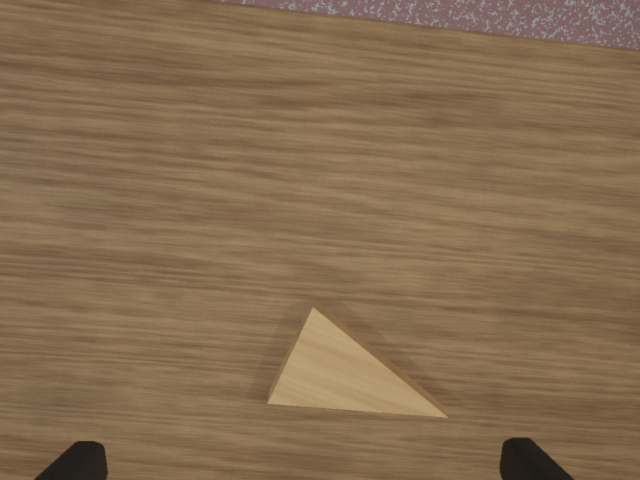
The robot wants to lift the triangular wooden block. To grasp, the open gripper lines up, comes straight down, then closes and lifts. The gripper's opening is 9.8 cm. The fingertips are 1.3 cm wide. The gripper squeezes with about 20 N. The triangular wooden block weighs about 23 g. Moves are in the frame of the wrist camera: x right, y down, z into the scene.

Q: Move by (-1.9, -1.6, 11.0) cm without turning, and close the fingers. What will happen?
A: A finger catches its edge, and pushes it aside.
